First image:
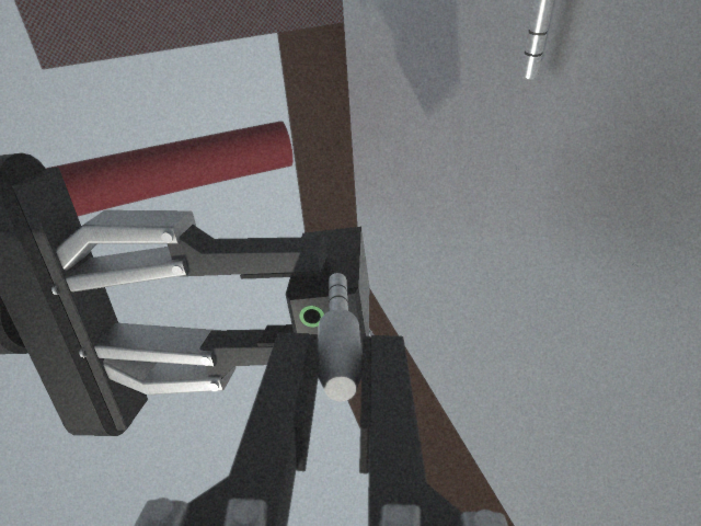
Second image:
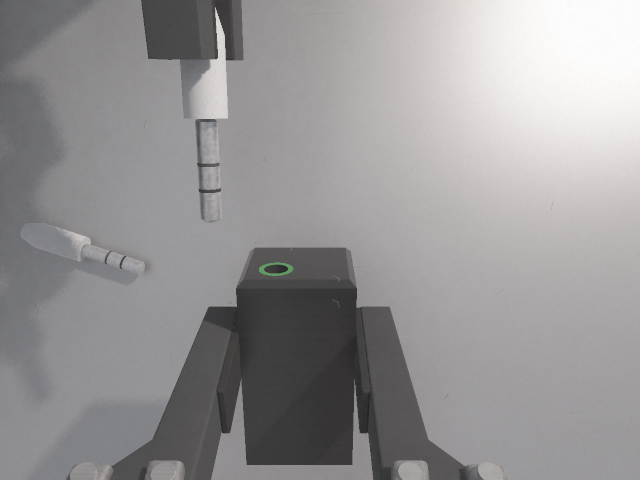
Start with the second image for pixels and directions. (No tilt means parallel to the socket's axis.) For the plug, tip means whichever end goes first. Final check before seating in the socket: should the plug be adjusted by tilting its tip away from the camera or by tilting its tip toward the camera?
It should be adjusted by tilting its tip 4° away from the camera.

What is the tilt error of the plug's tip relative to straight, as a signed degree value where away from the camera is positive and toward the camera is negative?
-4°

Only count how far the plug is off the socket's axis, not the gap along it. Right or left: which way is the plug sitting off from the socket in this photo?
left

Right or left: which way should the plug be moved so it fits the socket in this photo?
right

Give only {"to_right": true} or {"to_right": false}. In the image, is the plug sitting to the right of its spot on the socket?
{"to_right": false}

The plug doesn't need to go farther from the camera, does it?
No, it doesn't.

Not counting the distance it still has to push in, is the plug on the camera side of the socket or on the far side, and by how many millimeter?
On the far side, 17 mm.

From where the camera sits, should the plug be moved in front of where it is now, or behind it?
in front
